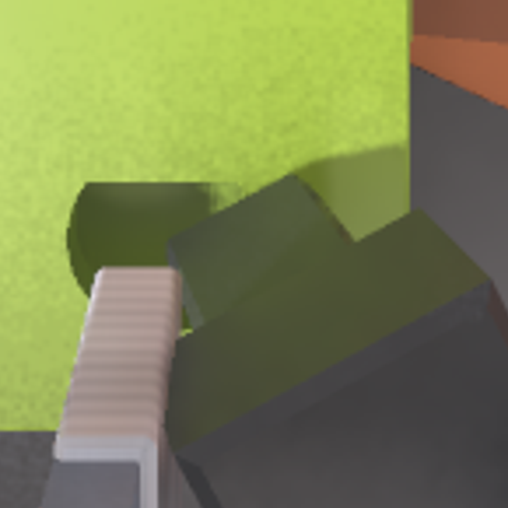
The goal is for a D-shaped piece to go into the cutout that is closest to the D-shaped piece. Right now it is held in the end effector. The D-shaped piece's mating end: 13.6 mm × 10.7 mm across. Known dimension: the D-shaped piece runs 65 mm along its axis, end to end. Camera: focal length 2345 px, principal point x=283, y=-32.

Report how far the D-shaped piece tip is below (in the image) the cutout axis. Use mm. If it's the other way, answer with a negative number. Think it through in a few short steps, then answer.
Leading end at x=250, y=246, cutout at x=161, y=240
Gap along the axis ≈ 2.7 mm
Pushed straight in, it lands at x=251, y=238
Its miss has a component of 1.7 px toward the top of the picture
Scale that way ≈ 12.08 px/mm
Offset = 1.7 / 12.08 = 0.1 mm
Final answer: -0.1

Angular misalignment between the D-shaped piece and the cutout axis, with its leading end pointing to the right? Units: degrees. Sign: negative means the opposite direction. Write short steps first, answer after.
Leading end at x=250, y=246
50 mm back along its center line: x=364, y=436
If it were straight, that would be at x=238, y=439
The difference has a component of 125.6 px to the right
At about 16.95 px/mm, that's 125.6 / 16.95 = 7.4 mm
Its back end leans asin(7.4 / 50) = 9° that way, so its leading end points to the left
Final answer: -9

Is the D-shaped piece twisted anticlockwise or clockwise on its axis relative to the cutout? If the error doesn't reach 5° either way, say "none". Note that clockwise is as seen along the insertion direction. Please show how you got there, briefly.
Across its leading end, its midline runs from x=181, y=283 to x=319, y=208
Matched to the cutout, that would run from x=172, y=248 to x=328, y=243
So it's rolled about 27° anticlockwise
Final answer: Anticlockwise

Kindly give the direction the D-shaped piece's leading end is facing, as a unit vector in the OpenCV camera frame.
[-0.15, -0.11, 0.98]

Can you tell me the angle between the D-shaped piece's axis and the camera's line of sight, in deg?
15°
